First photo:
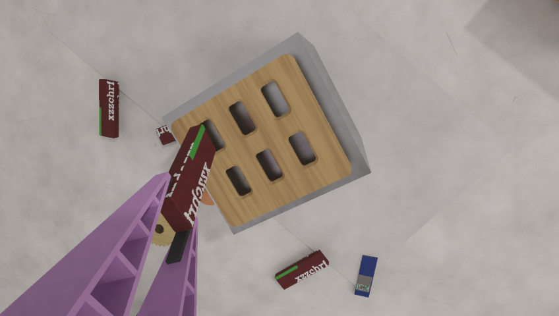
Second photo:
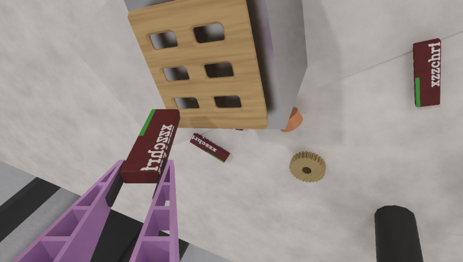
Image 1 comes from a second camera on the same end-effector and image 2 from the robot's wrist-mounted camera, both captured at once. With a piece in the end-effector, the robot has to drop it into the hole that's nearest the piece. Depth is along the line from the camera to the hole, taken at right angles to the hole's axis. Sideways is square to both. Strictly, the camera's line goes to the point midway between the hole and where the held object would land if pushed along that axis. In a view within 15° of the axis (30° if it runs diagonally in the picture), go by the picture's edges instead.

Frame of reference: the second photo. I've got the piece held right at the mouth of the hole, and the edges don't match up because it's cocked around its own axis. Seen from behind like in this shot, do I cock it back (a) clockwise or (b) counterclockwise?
b

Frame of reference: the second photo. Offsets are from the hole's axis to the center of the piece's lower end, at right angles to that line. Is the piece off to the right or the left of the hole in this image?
The left

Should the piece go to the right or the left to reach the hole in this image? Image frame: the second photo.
The right

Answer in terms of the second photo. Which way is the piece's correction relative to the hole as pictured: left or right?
Right

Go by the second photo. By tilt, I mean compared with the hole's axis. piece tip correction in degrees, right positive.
12.1

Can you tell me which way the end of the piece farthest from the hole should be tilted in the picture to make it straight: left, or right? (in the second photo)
Left

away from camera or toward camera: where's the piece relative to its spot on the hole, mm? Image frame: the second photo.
toward camera, 3.7 mm

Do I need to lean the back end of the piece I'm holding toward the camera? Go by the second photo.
No.

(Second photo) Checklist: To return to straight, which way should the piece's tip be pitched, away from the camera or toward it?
The tip should be pitched 17.5° toward the camera.

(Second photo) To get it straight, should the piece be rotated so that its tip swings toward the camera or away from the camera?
Toward the camera
